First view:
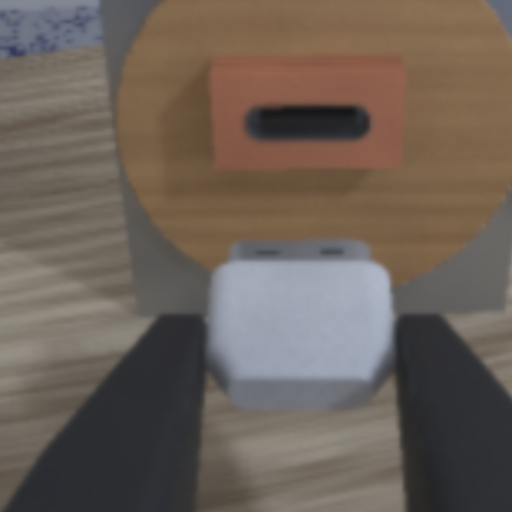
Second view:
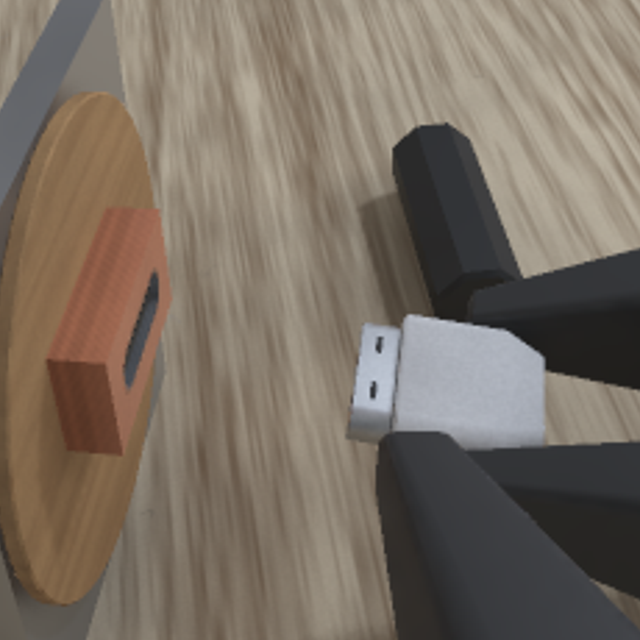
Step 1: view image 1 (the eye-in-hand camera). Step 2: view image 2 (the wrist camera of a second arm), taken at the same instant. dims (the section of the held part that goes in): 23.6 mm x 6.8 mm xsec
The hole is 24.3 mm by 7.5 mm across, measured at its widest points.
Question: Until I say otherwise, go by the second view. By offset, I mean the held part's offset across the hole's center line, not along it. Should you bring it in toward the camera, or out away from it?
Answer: In toward the camera

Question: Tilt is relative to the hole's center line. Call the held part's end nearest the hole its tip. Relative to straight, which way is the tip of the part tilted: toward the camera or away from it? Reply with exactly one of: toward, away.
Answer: toward

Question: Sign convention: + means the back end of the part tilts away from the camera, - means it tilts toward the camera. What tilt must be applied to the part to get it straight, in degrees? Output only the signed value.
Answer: -6

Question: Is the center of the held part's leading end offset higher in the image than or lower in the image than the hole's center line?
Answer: Lower

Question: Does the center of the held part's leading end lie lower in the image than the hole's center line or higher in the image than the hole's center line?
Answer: Lower

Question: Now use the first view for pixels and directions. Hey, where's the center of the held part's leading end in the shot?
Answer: [300, 254]

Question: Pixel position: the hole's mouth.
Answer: [308, 123]

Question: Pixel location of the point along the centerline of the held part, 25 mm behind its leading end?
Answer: [300, 371]

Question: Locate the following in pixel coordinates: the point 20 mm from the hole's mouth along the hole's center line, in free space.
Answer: [309, 176]

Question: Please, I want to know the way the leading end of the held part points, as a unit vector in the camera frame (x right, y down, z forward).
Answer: [0.00, -0.63, 0.78]

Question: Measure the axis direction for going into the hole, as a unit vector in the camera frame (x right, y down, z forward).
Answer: [0.00, -0.51, 0.86]

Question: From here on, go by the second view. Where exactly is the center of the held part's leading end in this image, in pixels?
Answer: [354, 378]

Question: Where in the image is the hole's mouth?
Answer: [142, 328]

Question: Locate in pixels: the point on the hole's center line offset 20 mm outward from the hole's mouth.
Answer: [262, 336]

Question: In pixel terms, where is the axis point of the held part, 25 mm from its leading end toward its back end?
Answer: [511, 406]

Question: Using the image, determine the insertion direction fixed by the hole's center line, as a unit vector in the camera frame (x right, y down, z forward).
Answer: [-0.97, -0.05, 0.23]

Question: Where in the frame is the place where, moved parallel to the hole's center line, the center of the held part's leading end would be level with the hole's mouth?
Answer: [144, 362]

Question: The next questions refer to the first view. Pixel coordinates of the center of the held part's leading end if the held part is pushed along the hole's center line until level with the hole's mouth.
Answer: [300, 151]

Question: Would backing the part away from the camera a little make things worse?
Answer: Yes

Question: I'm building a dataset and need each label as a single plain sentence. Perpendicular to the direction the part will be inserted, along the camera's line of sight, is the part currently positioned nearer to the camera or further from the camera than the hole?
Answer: It is positioned further from the camera.
